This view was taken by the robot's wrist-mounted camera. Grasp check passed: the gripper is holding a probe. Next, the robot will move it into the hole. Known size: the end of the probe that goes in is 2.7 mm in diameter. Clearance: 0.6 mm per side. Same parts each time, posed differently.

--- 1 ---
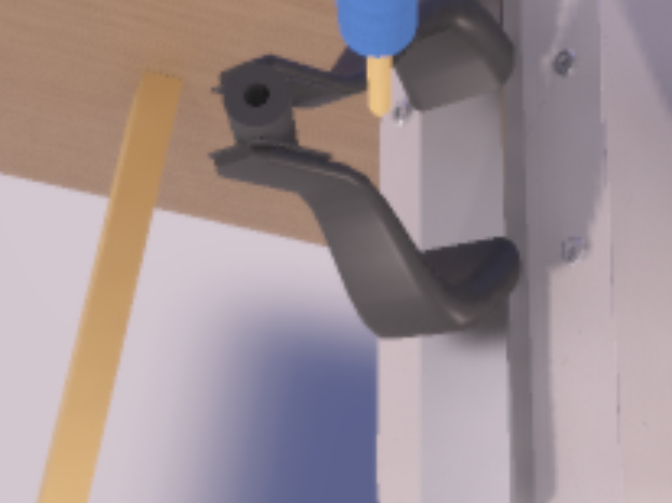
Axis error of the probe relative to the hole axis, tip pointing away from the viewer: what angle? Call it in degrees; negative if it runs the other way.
0

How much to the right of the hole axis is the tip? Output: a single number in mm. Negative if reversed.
16.6

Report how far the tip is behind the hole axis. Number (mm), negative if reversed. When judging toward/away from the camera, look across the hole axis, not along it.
-15.1

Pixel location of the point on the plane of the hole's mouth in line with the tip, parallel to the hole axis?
(377, 177)

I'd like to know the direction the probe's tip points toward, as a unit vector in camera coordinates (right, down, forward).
[0.03, 0.34, 0.94]

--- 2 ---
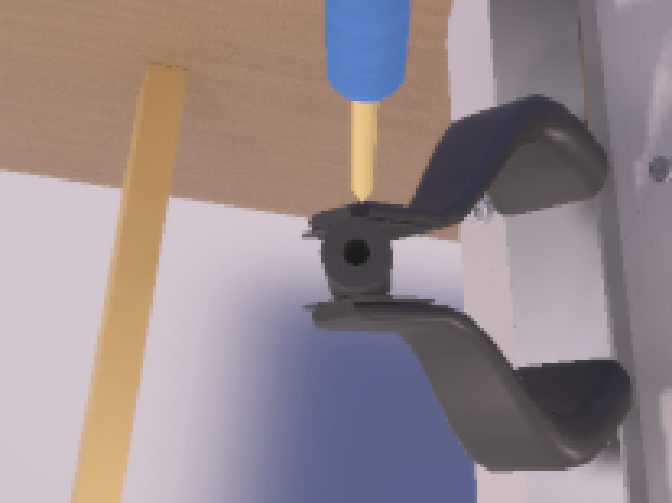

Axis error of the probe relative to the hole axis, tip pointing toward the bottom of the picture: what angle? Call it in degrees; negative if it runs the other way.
13

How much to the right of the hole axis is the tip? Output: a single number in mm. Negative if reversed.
1.4

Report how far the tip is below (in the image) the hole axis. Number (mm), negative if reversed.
-0.9

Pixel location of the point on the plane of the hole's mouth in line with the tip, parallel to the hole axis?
(366, 245)

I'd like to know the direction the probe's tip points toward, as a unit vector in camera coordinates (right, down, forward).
[-0.01, 0.52, 0.85]

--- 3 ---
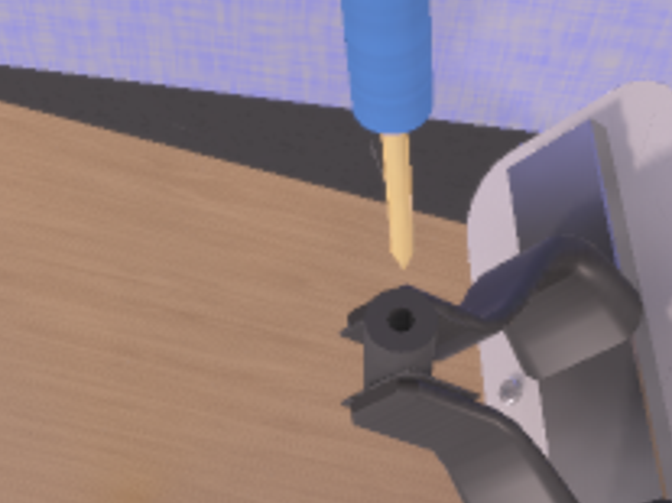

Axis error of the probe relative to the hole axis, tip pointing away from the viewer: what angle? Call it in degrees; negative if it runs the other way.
0

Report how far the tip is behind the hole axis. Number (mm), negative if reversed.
-9.3

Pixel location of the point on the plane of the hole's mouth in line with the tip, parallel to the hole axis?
(397, 380)

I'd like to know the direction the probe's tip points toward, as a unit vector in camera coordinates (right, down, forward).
[0.07, 0.66, 0.75]

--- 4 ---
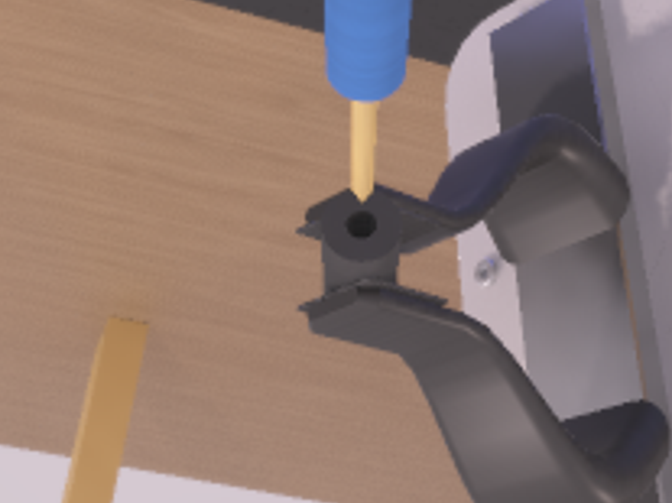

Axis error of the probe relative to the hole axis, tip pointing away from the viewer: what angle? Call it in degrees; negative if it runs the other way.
0

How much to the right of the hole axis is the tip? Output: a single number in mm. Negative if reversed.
0.0

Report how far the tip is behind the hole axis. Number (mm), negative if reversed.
0.0

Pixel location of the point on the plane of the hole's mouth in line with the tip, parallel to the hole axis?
(361, 224)

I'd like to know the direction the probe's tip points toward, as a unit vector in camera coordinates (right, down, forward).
[-0.01, 0.52, 0.85]

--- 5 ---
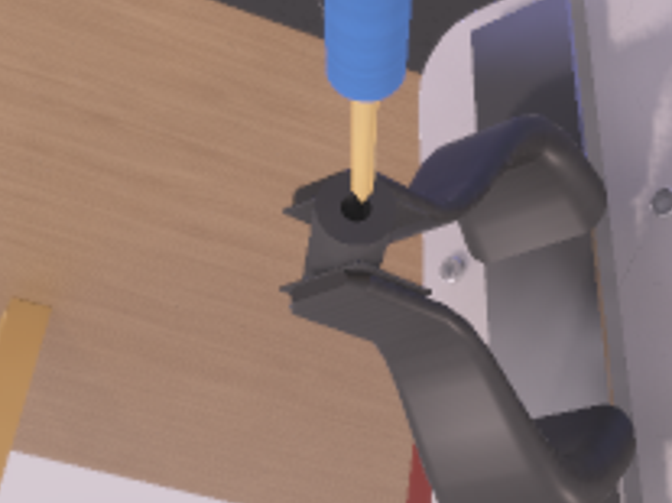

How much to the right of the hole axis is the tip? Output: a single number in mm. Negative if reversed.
0.5

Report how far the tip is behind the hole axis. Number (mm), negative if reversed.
-0.9

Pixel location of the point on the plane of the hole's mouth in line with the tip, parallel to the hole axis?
(358, 215)

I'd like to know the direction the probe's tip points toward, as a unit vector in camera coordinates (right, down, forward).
[-0.01, 0.52, 0.85]

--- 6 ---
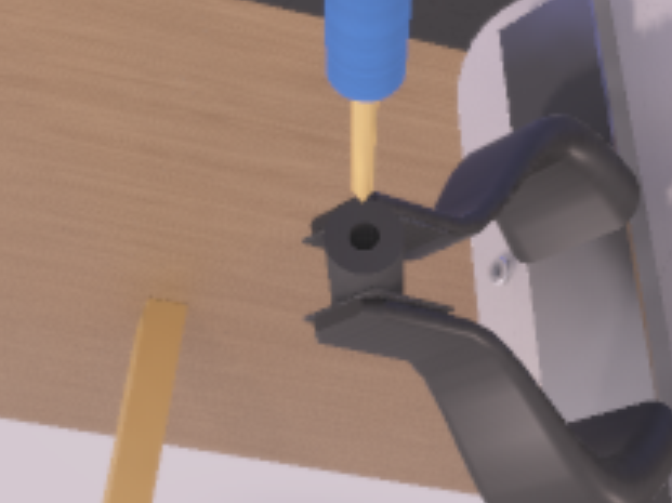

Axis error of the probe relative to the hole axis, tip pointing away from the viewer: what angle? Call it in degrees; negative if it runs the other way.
-1

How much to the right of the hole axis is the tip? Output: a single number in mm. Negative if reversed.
0.0

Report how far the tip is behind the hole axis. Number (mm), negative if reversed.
1.3

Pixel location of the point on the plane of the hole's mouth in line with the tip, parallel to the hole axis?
(363, 226)

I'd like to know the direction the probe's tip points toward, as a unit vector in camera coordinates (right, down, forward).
[-0.01, 0.52, 0.85]

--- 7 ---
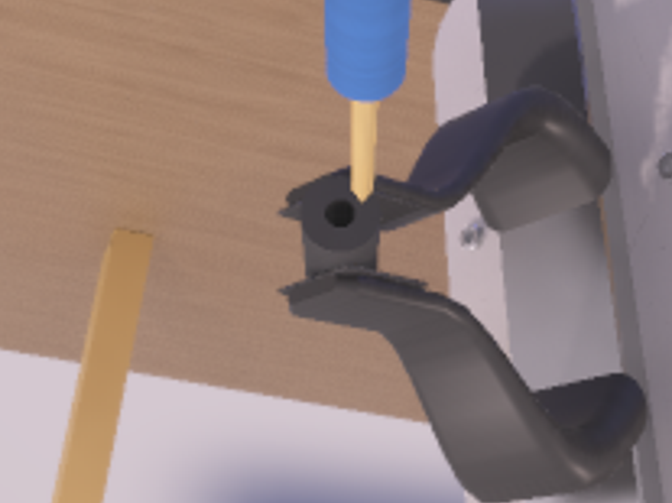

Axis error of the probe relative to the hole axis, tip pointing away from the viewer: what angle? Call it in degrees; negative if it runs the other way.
-4

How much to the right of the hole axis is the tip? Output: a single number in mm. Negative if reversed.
2.7

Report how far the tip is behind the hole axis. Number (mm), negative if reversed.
-1.0

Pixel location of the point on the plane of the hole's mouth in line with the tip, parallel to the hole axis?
(361, 220)

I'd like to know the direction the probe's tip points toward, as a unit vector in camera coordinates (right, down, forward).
[-0.01, 0.52, 0.85]

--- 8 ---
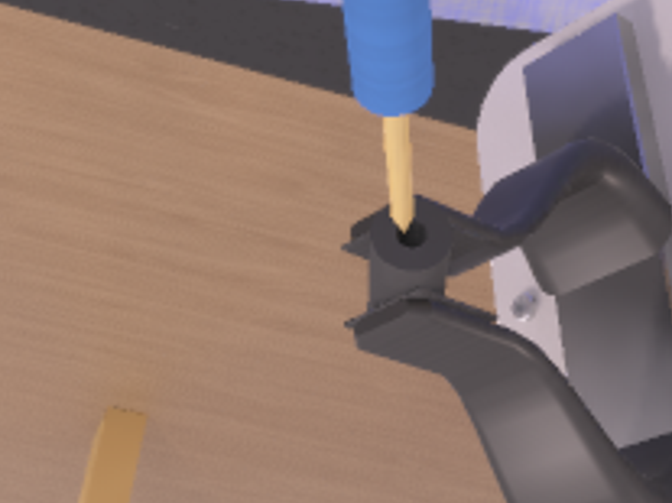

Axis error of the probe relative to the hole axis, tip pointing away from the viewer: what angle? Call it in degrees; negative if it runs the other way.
1

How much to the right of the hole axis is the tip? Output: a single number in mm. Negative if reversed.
-1.0

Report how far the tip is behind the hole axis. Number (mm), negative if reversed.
-2.5

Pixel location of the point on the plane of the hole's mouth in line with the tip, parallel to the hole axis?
(402, 250)

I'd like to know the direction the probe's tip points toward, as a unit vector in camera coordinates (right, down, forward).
[0.07, 0.58, 0.81]
